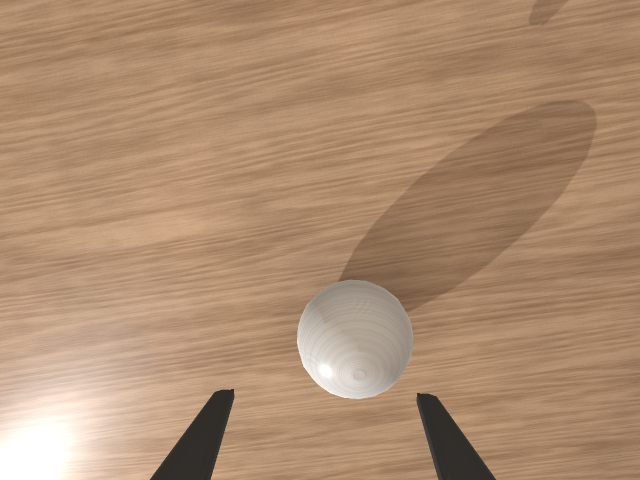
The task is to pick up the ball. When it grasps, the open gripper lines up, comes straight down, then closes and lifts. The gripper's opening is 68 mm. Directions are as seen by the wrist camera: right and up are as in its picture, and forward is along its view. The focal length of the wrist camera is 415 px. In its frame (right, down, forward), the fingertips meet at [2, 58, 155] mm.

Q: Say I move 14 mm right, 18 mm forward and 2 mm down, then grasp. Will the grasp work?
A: No

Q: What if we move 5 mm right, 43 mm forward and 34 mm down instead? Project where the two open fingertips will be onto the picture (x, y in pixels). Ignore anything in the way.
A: [264, 431] and [406, 434]

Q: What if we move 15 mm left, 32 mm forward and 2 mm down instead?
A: [215, 370] and [366, 373]

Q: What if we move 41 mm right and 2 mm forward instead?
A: [342, 391] and [522, 394]

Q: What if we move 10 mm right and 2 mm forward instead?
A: [261, 390] and [441, 394]

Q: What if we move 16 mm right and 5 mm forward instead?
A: [278, 387] and [454, 391]

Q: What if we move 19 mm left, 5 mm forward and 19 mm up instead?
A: [187, 337] and [363, 341]

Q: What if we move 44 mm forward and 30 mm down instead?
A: [253, 422] and [395, 425]

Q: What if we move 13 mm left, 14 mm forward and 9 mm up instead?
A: [208, 357] and [375, 360]
